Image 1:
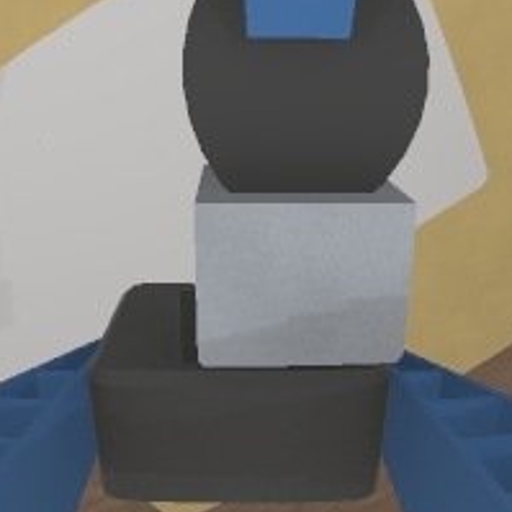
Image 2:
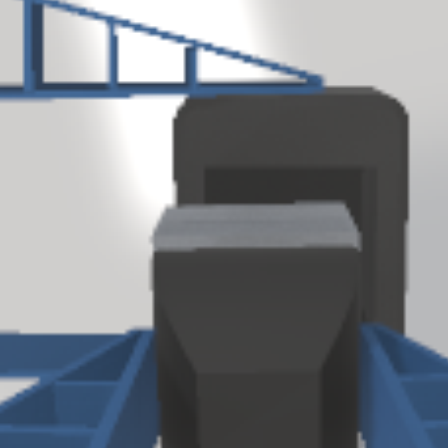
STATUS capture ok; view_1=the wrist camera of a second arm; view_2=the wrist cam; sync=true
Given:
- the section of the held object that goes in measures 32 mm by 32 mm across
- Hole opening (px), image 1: [259, 322]
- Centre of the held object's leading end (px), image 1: [292, 325]
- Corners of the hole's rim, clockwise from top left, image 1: [179, 290], [334, 290], [362, 362], [161, 363]
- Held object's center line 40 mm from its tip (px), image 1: [297, 96]
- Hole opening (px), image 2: [287, 255]
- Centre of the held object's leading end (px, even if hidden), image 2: [256, 287]
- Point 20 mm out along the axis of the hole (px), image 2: [291, 284]
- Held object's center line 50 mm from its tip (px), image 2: [258, 389]
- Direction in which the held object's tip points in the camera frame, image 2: [-0.01, -0.11, 0.99]
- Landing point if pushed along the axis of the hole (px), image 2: [256, 284]
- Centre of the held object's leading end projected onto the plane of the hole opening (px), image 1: [292, 335]
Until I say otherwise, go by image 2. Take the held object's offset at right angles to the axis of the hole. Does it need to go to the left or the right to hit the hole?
right
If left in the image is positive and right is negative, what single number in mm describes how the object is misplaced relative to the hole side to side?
+5.7 mm
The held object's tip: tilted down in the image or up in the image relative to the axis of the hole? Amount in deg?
0°
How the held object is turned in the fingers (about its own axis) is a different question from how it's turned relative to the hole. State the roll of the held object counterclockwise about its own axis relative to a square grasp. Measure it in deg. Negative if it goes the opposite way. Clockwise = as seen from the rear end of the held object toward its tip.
0
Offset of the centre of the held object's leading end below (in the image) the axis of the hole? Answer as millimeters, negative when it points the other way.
5.7
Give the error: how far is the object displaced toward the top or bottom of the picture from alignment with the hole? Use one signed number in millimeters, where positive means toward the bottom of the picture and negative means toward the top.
+5.7 mm
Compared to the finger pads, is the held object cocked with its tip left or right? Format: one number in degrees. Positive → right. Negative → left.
0
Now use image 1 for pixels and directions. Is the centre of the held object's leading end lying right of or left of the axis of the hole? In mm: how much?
Right, 6.0 mm
